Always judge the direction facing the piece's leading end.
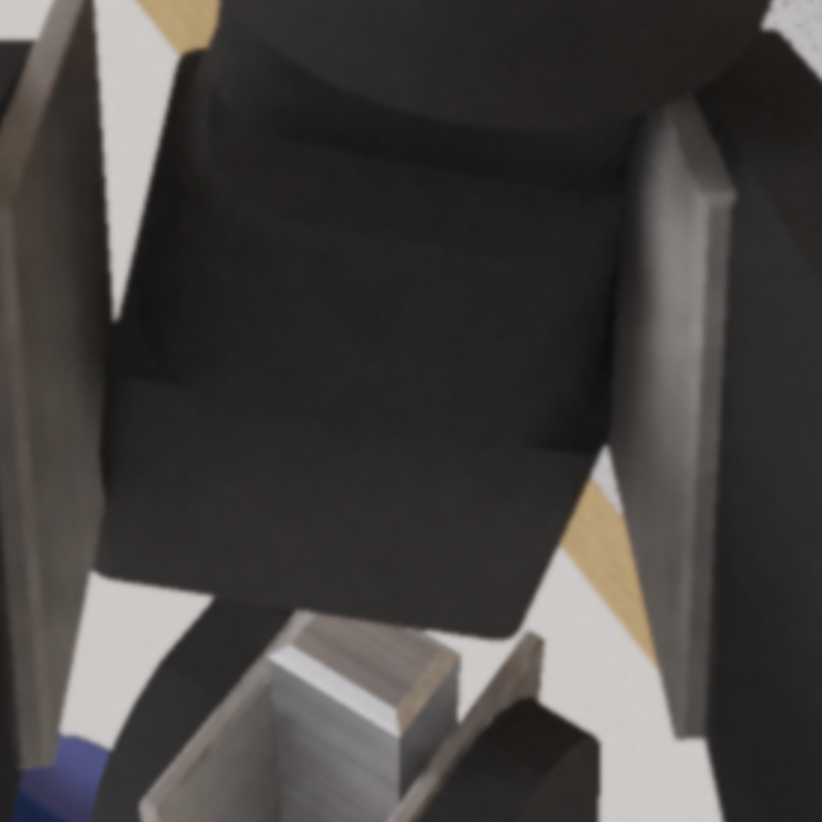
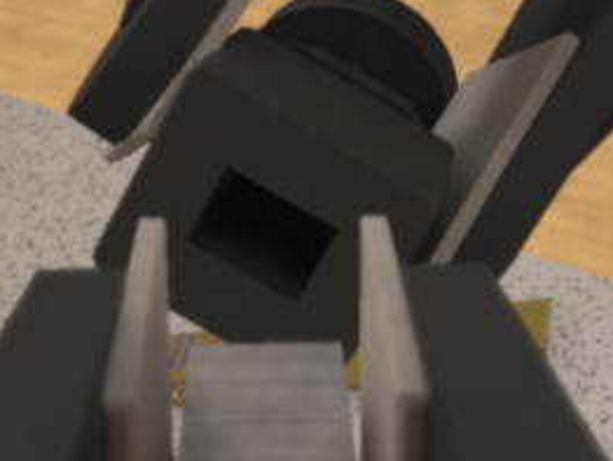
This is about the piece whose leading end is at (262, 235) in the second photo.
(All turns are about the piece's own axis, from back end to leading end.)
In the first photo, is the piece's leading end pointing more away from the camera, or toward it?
away
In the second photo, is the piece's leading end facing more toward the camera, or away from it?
toward
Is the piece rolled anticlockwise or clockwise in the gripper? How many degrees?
7.6° anticlockwise
